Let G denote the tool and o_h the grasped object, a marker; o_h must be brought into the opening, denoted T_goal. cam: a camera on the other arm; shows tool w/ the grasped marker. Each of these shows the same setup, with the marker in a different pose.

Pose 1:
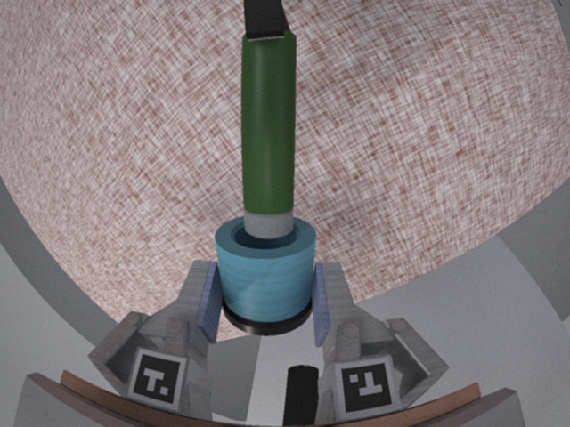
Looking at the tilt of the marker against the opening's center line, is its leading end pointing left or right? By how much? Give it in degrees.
0.0°
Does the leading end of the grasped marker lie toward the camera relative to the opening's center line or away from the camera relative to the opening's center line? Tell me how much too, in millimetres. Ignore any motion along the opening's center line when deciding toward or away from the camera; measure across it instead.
away, 1.5 mm
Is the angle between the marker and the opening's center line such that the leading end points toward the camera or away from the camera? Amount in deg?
0.0°
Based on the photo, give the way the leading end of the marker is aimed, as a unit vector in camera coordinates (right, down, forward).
[-0.01, 0.93, 0.36]
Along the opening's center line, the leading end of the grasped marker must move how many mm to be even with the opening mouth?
0.2 mm

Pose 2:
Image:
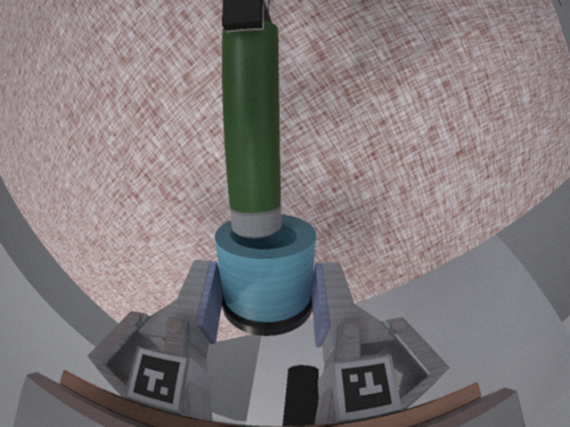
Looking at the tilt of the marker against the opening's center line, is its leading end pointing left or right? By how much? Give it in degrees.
right, 1.6°
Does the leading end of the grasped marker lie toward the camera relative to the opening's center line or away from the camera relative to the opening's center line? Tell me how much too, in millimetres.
toward, 0.4 mm
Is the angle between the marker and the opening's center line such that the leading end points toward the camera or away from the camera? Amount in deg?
away, 1.0°
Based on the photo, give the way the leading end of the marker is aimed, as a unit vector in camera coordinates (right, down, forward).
[0.01, 0.92, 0.38]
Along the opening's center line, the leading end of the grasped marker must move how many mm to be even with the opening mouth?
1.8 mm

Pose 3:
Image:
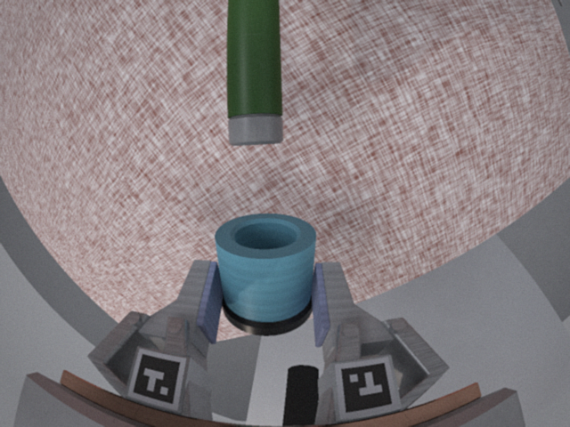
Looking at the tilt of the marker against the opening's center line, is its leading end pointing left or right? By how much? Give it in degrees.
right, 2.0°
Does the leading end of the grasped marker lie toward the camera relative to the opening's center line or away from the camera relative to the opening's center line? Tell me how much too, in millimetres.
away, 0.4 mm
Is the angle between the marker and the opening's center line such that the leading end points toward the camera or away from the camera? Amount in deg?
toward, 3.6°
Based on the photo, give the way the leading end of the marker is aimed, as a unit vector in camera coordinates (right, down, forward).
[0.03, 0.95, 0.31]
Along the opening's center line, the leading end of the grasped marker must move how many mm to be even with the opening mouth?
30.0 mm

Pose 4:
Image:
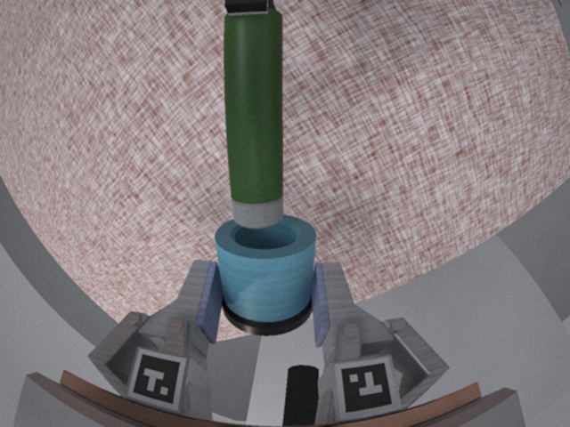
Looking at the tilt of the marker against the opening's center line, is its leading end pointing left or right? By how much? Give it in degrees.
right, 1.3°
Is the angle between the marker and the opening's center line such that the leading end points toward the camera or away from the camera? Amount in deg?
away, 4.3°
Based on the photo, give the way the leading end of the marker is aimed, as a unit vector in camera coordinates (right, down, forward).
[0.00, 0.90, 0.44]
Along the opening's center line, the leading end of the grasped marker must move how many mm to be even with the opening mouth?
5.2 mm
